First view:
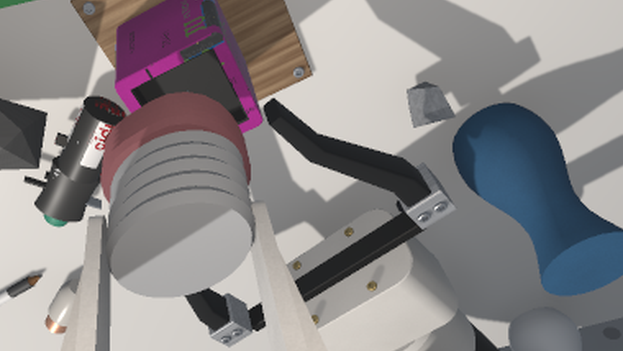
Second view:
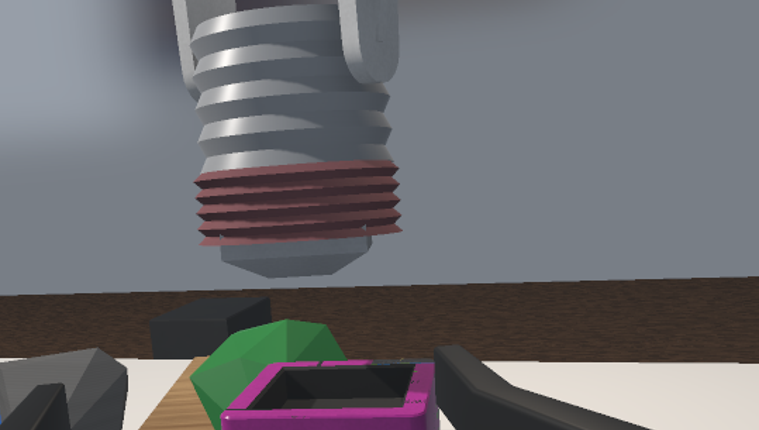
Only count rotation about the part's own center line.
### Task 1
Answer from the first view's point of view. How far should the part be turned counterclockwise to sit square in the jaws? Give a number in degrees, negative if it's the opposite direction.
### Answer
-30
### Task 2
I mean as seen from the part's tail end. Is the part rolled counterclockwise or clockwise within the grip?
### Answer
counterclockwise
